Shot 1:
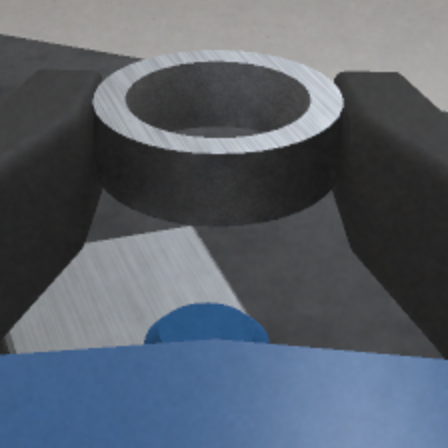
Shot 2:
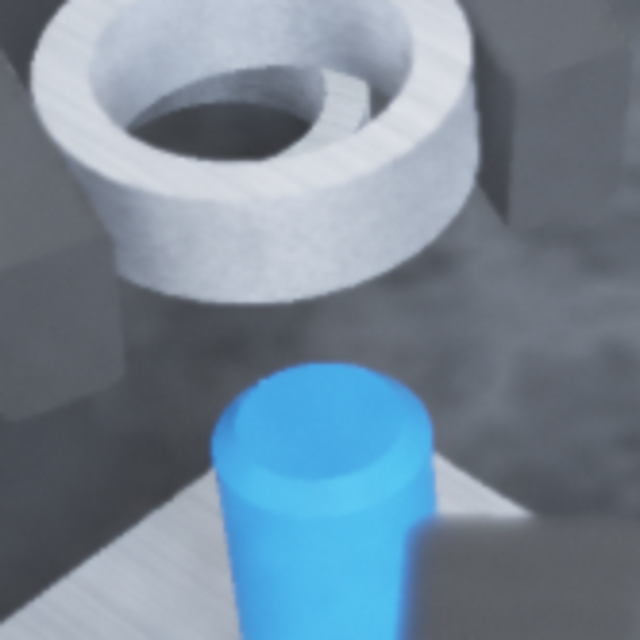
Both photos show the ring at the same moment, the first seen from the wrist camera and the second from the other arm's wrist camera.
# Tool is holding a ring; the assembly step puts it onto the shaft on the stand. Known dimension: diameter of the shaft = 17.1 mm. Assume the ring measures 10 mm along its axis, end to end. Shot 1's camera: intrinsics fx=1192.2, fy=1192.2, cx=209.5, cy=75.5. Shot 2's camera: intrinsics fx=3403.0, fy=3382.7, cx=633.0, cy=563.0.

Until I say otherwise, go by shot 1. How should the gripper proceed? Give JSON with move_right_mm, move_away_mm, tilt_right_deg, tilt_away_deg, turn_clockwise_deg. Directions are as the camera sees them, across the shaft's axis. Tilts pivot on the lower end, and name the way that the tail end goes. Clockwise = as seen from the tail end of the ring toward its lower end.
{"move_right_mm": -1.3, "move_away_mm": 1.1, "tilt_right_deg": 0, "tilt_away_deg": 0, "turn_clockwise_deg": 0}
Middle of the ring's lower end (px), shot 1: (217, 165)
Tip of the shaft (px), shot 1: (206, 329)
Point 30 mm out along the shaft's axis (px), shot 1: (207, 131)
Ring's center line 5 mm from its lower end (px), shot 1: (217, 130)
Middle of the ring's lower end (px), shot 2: (265, 163)
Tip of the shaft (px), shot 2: (319, 420)
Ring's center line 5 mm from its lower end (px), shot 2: (258, 109)
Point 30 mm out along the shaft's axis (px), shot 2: (283, 120)
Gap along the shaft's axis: 26 mm
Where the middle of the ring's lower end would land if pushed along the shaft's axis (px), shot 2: (297, 418)
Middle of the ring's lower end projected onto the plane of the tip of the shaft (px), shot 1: (216, 334)
